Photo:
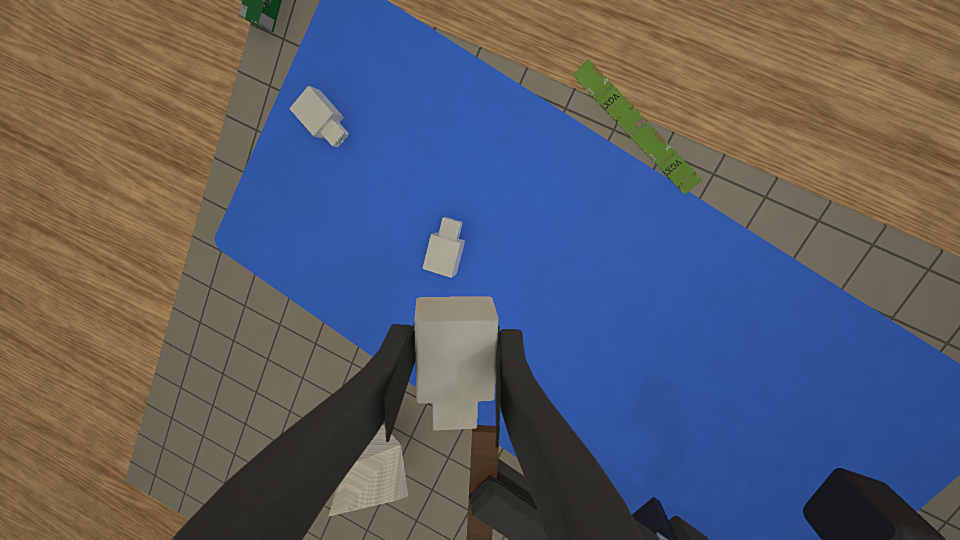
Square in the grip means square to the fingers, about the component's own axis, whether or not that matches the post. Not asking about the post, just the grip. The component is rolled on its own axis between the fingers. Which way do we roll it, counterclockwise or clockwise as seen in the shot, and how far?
Clockwise, 8°

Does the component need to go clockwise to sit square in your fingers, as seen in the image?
Yes

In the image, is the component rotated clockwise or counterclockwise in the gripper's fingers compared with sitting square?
counterclockwise

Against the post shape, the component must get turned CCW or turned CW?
CW

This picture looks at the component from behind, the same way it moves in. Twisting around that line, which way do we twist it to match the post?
Clockwise.

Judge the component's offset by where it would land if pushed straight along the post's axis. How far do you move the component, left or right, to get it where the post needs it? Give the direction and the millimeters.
11.6 mm right

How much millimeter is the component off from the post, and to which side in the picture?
11.6 mm to the left

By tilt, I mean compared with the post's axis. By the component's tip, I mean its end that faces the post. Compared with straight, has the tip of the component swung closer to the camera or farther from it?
farther

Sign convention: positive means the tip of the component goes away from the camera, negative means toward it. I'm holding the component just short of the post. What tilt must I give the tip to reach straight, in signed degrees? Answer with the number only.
-2
